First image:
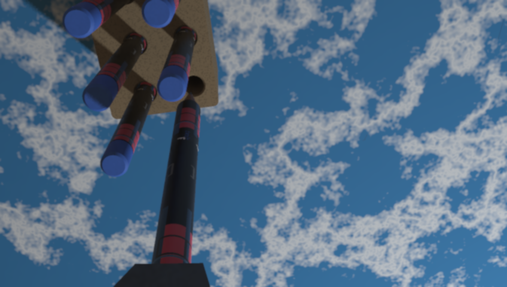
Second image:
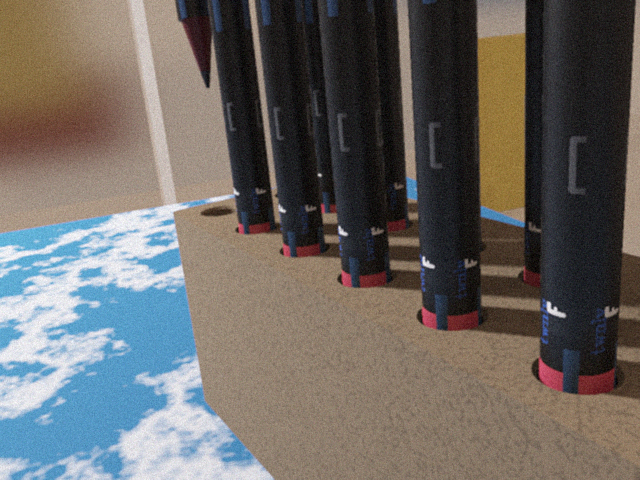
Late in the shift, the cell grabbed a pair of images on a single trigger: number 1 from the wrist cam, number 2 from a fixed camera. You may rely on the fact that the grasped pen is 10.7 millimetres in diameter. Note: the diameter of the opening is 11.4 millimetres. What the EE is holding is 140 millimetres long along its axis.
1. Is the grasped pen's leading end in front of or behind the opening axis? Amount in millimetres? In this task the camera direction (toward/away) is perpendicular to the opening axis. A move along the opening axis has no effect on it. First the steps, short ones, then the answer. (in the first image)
The first image: leading end at (190, 93), opening at (193, 85)
The second image: leading end at (208, 88), opening at (220, 210)
Let g be the gap along the axis, d the offset away from the first image's camera, and s the offset to the right in the first image
s ≈ -1.1 mm
In the first image it looks 3.8 mm out along the axis: 0.28 g + 0.96 d + 0.01 s = 3.8
In the second image it looks 36.4 mm out along the axis: 0.97 g + 0.25 d - 0.02 s = 36.4
Solving: g = 39.4 mm, d = -7.5 mm
=> In front, 7.5 mm
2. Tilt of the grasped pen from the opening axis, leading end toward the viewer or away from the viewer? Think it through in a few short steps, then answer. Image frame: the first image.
Leading end at (190, 93)
50 mm back along its center line: (184, 142)
If it were straight, that would be at (184, 131)
The difference has a component of 11.6 px away from the viewer
At about 2.35 px/mm, that's 11.6 / 2.35 = 4.9 mm
Its tail end leans asin(4.9 / 50) = 6° that way, so its leading end points toward the viewer
=> Toward
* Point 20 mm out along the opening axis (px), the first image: (192, 96)
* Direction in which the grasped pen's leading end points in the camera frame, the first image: [-0.07, -0.48, 0.88]
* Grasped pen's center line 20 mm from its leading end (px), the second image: (196, 17)
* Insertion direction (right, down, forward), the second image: [0.09, 0.95, 0.31]
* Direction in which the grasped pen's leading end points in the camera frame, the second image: [0.13, 0.97, 0.22]
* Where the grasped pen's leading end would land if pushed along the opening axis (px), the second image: (226, 216)
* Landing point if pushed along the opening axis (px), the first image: (193, 72)
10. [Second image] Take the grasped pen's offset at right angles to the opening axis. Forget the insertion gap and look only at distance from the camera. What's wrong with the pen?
Too close to the camera.
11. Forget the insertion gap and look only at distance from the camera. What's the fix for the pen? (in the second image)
Move it away from the camera.
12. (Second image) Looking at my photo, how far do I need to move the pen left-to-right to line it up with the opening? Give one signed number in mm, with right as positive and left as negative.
-1.6 mm
